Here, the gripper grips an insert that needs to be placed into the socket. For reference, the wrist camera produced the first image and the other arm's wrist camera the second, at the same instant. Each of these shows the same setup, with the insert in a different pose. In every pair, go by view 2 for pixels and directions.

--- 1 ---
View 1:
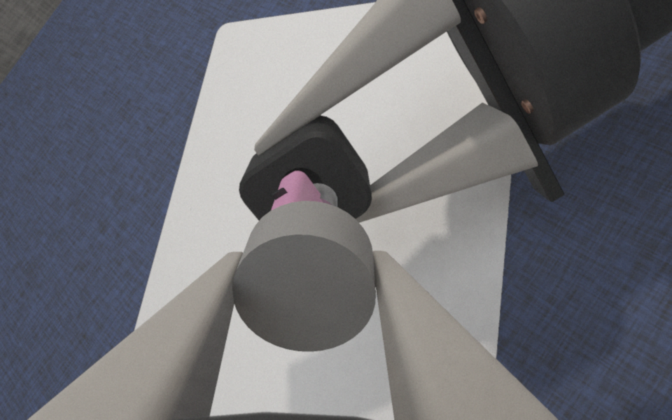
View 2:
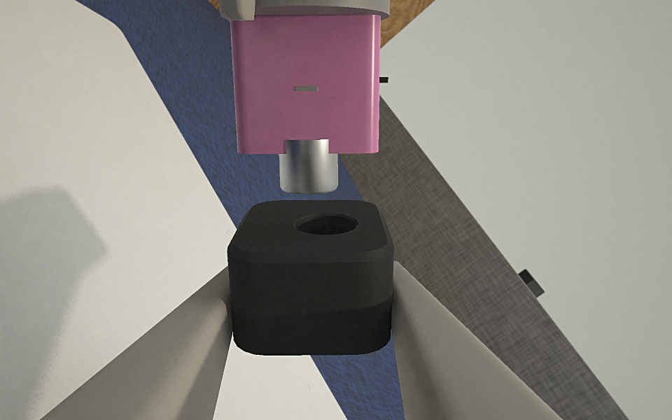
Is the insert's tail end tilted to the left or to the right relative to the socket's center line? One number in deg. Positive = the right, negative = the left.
0
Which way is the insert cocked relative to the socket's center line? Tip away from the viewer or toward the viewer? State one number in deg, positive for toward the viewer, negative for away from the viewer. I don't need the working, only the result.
2
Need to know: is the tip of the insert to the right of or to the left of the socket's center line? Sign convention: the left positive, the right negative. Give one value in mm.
4
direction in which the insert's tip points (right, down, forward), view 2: [0.00, 0.96, 0.26]

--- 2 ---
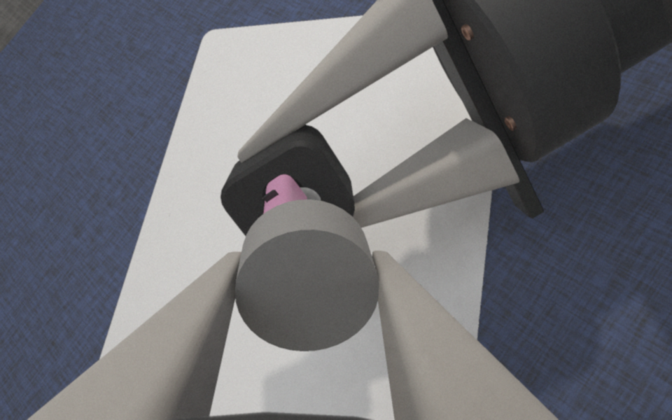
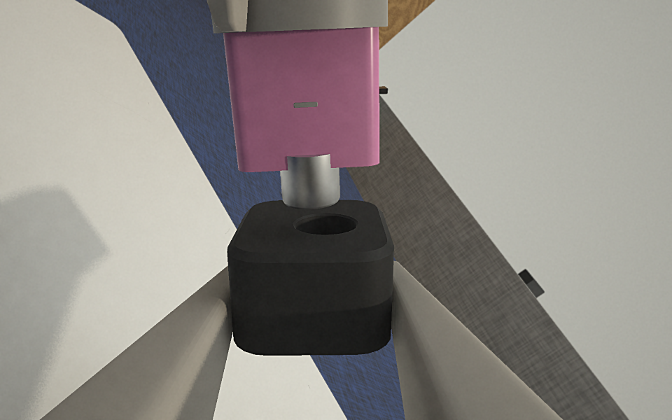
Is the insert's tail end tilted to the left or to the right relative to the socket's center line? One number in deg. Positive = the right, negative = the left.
-2
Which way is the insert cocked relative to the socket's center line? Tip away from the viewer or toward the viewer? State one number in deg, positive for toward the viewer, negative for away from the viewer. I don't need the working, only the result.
-3
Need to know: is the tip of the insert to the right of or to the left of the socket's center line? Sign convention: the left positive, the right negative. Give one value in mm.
3
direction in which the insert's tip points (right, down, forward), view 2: [0.04, 0.94, 0.35]
